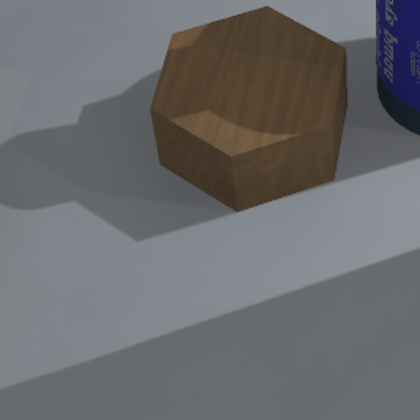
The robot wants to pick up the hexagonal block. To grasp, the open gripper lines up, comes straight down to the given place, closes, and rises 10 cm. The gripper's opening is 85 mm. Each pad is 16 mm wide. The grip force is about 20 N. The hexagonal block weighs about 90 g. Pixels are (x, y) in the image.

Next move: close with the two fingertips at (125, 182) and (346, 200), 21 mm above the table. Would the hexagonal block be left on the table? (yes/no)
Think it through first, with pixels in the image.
Way in: clear.
The fingers overlap it by 13 mm from their tips.
They meet a corner or a slope.
That's too steep for friction to hold.
Answer: yes
